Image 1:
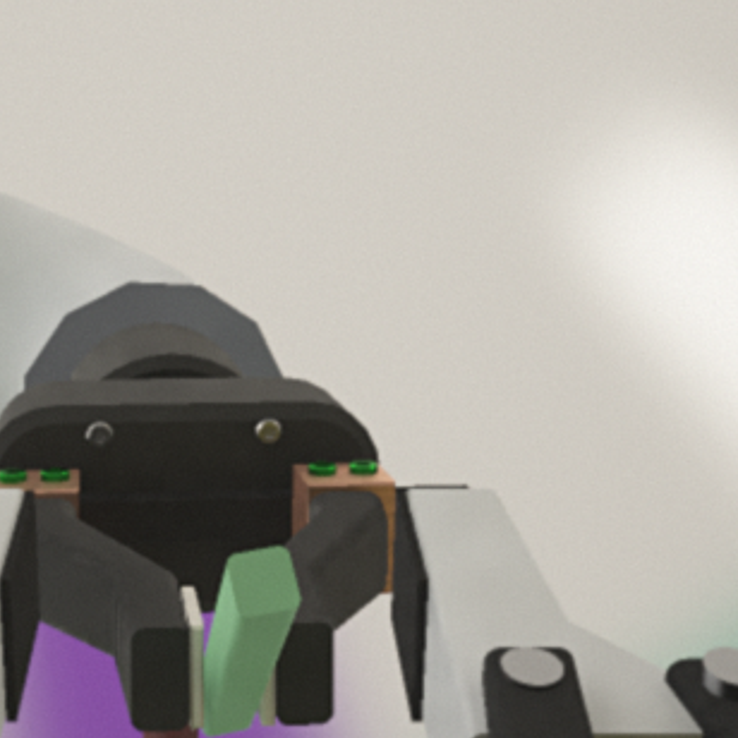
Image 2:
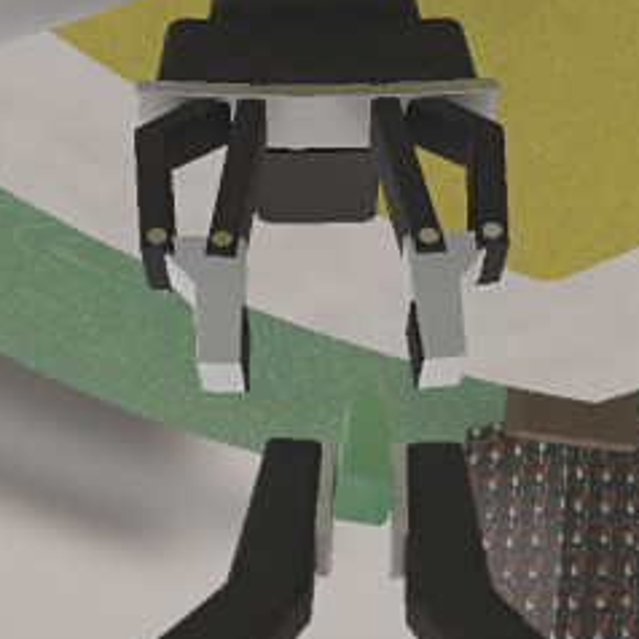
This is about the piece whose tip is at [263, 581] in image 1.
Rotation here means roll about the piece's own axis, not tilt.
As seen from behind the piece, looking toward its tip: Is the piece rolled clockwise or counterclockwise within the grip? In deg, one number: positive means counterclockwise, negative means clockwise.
-9
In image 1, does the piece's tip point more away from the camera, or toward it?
toward
